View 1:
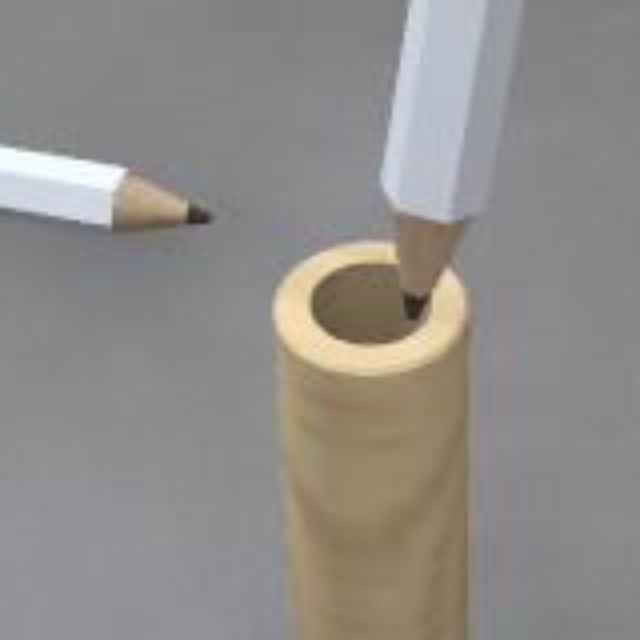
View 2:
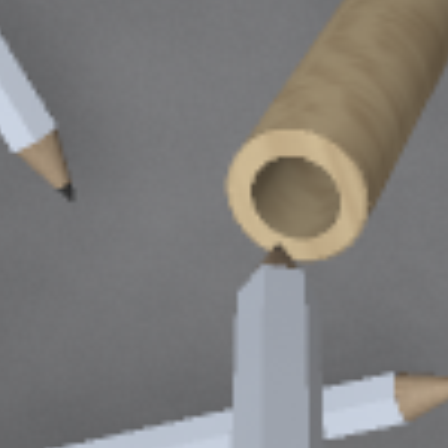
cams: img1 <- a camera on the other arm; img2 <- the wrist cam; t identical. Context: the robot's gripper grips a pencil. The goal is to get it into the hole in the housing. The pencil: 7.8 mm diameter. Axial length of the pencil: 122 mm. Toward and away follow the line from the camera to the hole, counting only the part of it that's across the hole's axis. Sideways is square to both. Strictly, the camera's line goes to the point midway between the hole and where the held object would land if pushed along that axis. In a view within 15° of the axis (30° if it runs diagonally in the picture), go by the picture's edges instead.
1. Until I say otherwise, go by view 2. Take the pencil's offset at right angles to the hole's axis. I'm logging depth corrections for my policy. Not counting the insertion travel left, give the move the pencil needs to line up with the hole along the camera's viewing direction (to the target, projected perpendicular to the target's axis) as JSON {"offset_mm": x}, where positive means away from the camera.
{"offset_mm": -5}
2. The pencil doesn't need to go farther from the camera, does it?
No, it doesn't.
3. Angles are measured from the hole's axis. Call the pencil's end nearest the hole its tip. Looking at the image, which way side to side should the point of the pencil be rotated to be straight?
Right
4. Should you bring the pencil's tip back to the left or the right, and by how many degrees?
The right, 14°
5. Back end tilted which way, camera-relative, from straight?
Toward the camera.
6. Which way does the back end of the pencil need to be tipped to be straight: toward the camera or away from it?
The back end needs to be tipped away from the camera.
